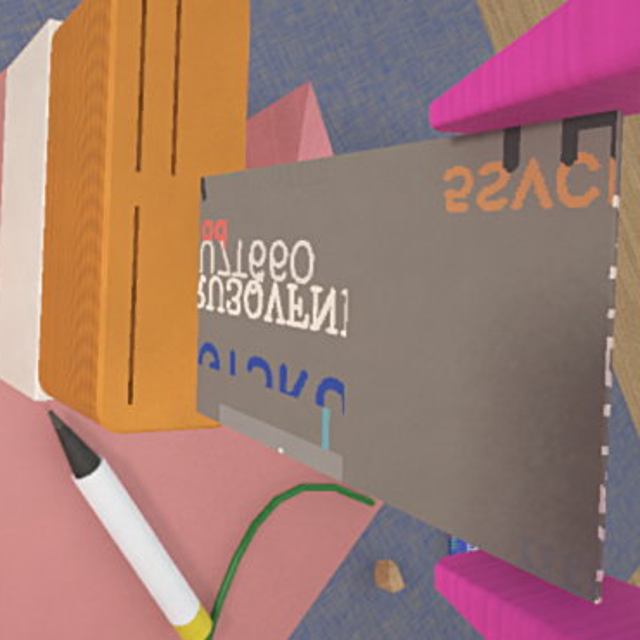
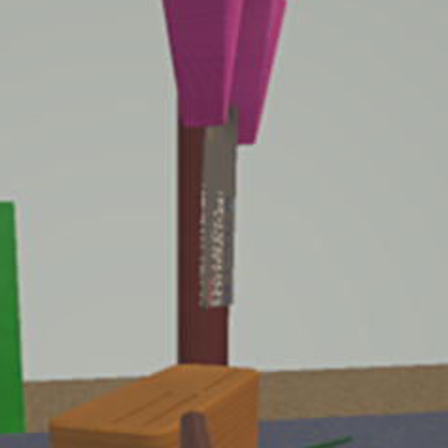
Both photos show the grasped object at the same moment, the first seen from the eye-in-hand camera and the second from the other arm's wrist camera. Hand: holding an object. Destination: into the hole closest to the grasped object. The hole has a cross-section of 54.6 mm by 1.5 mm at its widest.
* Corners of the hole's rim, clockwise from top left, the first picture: [134, 208], [139, 209], [132, 401], [127, 401]
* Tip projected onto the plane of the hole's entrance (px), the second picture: [217, 380]

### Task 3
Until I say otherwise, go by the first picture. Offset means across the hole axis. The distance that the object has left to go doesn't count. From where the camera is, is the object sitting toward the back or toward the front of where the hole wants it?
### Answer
back
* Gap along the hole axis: 32.2 mm
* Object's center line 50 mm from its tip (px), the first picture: [362, 321]

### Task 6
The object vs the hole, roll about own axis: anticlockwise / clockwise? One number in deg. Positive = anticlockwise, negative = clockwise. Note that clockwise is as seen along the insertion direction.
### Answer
+3
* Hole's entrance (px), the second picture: [222, 379]

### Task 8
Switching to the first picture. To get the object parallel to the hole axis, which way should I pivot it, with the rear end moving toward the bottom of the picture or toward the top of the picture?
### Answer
Up
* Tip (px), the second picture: [217, 306]
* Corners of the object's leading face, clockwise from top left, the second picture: [201, 308], [230, 304], [232, 304], [203, 308]
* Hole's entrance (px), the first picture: [133, 305]
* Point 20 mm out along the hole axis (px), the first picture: [168, 308]
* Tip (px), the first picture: [199, 295]
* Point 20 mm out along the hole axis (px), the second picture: [223, 333]
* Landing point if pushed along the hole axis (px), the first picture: [139, 291]
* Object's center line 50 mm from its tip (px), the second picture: [220, 185]

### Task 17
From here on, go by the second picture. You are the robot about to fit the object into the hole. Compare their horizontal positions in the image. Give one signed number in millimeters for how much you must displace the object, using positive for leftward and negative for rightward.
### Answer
-2.5 mm
